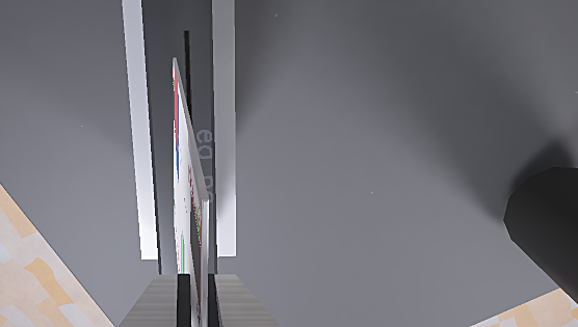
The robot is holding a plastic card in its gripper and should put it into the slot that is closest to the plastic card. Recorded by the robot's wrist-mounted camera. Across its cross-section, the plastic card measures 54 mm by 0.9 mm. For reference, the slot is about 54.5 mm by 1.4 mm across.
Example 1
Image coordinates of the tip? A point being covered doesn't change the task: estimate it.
[175, 144]
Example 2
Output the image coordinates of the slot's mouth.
[189, 101]
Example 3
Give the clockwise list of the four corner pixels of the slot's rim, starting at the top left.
[184, 33], [188, 33], [193, 163], [189, 163]
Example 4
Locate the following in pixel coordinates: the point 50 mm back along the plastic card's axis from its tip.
[186, 234]
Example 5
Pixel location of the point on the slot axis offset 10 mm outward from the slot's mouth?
[189, 110]
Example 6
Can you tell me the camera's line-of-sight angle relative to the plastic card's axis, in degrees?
22°
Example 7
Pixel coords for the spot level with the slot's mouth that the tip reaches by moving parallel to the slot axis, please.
[176, 99]
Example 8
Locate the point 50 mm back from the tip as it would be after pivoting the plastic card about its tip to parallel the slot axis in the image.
[172, 245]
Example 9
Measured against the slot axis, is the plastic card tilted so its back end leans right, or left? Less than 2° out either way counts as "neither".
right
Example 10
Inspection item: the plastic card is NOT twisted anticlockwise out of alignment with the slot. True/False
True
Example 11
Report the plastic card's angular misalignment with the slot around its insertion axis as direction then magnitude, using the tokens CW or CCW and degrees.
CW 2
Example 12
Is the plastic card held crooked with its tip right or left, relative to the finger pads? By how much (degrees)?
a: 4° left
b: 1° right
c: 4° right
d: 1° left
a
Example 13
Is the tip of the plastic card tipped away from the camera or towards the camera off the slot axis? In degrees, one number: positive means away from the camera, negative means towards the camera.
3
